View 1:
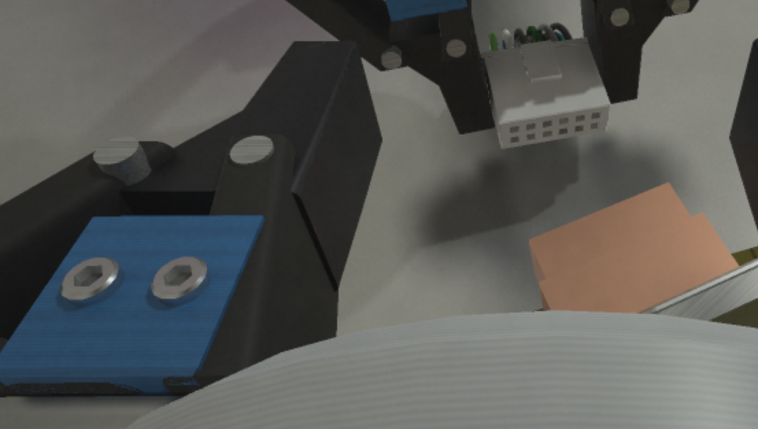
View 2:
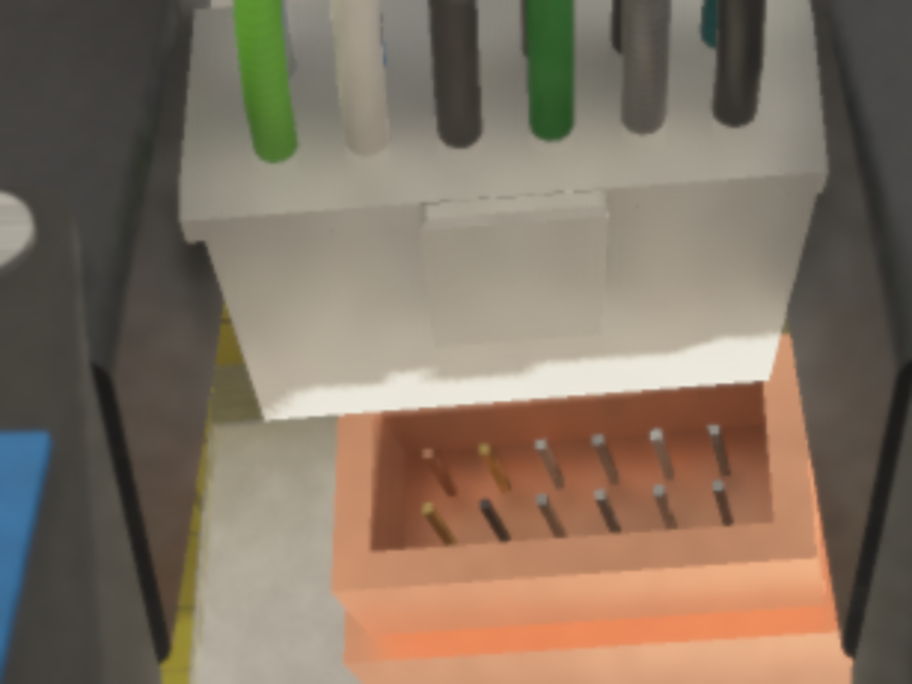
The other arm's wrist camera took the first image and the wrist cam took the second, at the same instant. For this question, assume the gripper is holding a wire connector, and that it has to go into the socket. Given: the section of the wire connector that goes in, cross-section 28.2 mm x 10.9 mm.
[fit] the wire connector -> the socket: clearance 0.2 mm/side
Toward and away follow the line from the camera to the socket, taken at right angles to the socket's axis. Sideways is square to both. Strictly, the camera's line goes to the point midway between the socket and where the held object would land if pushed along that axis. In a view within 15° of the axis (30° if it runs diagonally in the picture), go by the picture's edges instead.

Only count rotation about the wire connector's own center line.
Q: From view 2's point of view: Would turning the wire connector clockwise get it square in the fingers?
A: yes
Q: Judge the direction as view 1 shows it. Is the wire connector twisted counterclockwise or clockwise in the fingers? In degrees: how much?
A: 4° clockwise
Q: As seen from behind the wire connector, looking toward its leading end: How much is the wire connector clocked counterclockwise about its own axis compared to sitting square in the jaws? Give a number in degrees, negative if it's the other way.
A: 4
